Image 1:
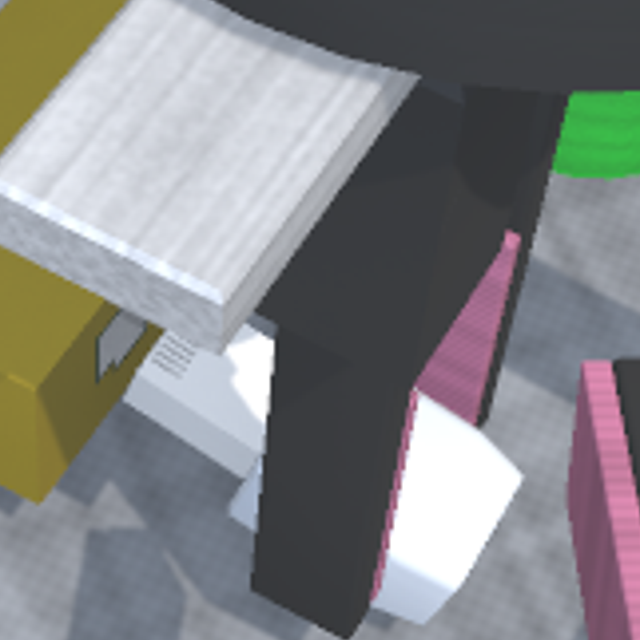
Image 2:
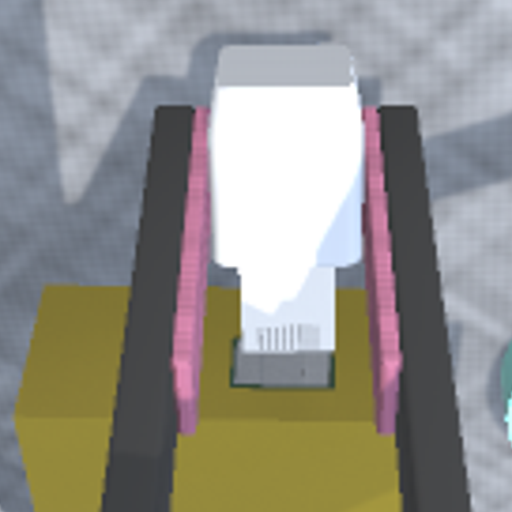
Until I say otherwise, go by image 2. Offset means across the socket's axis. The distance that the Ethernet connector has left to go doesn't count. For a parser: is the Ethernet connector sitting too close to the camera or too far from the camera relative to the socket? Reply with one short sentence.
It is too far from the camera.
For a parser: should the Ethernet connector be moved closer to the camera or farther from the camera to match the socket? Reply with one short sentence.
It should be moved closer to the camera.
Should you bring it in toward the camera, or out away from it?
In toward the camera
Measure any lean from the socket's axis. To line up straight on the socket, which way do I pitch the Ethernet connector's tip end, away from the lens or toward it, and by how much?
Away from the lens, 14°
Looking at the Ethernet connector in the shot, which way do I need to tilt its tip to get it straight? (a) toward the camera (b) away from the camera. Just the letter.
b
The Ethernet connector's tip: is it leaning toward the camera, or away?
toward
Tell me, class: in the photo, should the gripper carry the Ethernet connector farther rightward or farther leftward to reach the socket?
It should carry it farther leftward.
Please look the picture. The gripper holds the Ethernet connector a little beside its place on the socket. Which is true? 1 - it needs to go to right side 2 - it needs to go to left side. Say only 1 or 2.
2
